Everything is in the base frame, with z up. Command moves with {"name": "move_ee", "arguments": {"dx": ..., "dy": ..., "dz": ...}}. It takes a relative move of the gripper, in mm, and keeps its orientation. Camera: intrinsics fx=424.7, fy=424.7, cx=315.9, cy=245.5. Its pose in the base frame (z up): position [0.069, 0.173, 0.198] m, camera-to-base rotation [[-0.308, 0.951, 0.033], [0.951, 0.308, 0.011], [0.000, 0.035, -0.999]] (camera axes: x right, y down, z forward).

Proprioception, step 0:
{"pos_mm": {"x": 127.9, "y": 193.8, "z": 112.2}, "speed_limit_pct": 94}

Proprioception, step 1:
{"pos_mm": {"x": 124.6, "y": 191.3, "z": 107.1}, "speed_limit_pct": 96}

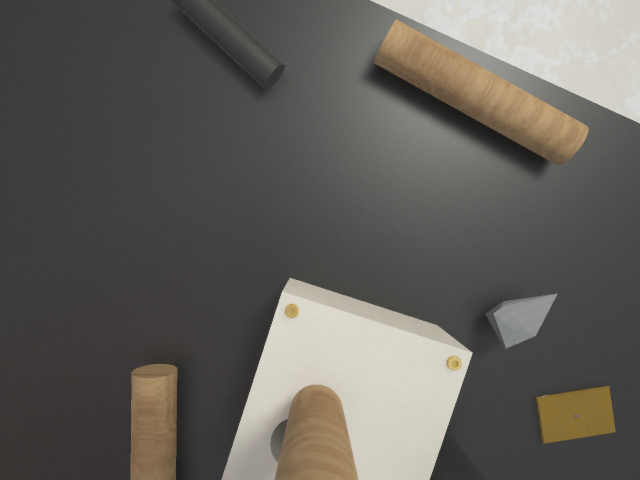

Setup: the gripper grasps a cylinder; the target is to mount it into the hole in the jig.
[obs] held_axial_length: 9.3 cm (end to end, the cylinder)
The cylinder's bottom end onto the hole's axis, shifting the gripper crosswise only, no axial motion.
{"name": "move_ee", "arguments": {"dx": 14.2, "dy": -2.6, "dz": 0.0}}

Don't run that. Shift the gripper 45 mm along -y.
{"name": "move_ee", "arguments": {"dx": 0.0, "dy": -45.0, "dz": 0.0}}

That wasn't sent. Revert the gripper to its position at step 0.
{"name": "move_ee", "arguments": {"dx": 3.3, "dy": 2.5, "dz": 5.1}}
